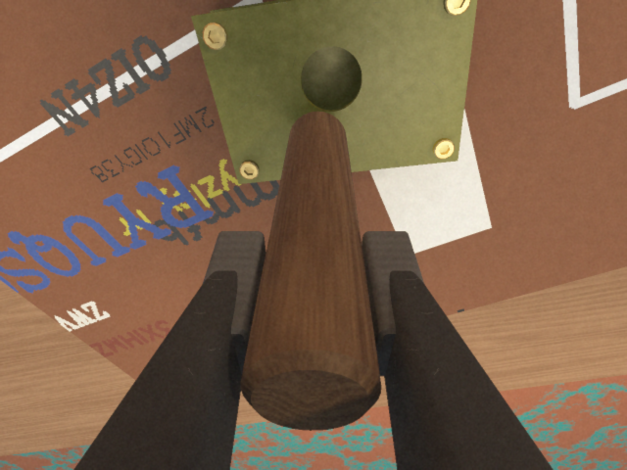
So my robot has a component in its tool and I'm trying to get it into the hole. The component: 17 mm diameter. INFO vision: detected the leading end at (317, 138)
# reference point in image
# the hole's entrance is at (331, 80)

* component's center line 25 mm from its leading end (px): (316, 178)
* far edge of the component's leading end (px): (318, 159)
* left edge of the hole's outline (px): (300, 81)
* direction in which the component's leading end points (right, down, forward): [0.02, -0.61, 0.79]
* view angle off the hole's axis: 12.5°
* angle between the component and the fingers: 3.0°
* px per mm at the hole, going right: 3.3
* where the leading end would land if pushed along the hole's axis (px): (318, 126)
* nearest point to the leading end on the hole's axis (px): (332, 89)
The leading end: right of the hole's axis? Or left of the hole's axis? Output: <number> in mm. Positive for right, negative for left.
-4
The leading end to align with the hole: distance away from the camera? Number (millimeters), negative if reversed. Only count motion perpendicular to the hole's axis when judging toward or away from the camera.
-14
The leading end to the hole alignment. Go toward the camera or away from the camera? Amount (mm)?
14 mm toward
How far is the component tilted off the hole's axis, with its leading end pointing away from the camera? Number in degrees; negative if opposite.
-1.2
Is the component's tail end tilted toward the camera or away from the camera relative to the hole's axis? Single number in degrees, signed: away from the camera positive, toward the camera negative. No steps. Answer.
1.2
